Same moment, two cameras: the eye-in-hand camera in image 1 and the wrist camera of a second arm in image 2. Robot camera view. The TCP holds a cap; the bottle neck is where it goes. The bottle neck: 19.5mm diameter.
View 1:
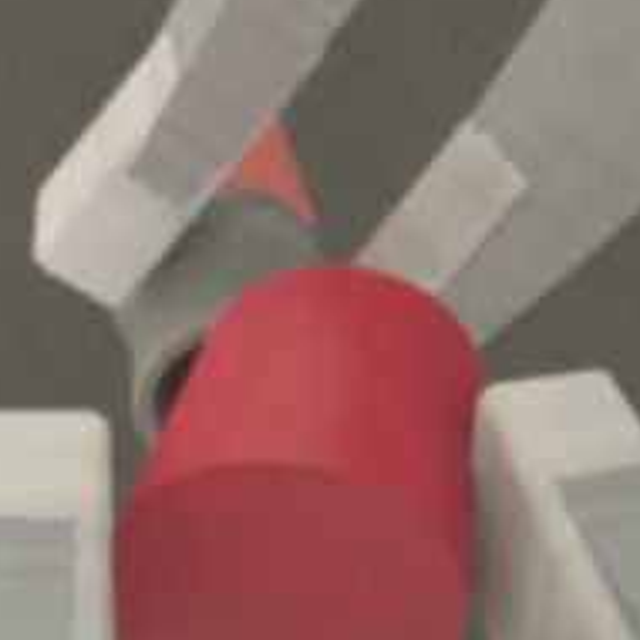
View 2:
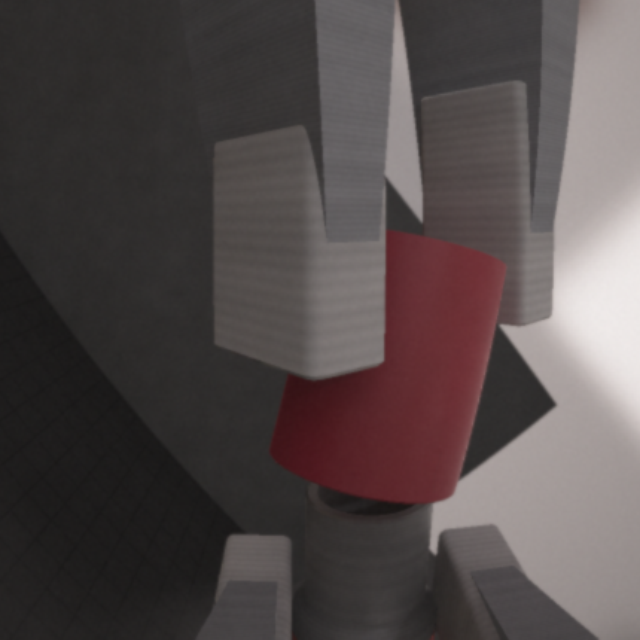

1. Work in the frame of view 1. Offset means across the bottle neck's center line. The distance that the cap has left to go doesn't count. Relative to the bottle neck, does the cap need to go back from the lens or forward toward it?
Back from the lens, 4.9 mm.
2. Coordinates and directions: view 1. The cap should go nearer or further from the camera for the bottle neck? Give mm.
Further, 4.9 mm.
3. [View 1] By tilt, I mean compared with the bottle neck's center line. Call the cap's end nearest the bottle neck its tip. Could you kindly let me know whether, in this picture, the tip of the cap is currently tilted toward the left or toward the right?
The tip is tilted toward the right.
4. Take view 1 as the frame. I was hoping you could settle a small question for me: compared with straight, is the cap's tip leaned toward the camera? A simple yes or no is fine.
No
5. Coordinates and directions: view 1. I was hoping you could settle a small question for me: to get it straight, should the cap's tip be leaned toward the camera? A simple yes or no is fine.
Yes
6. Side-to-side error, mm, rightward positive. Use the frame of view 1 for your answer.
9.4 mm
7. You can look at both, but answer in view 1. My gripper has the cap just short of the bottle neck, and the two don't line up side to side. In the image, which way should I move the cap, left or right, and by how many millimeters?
Left, 9.4 mm
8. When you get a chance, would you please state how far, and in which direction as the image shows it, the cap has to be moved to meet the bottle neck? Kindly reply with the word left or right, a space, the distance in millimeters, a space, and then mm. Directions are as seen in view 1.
left 9.4 mm
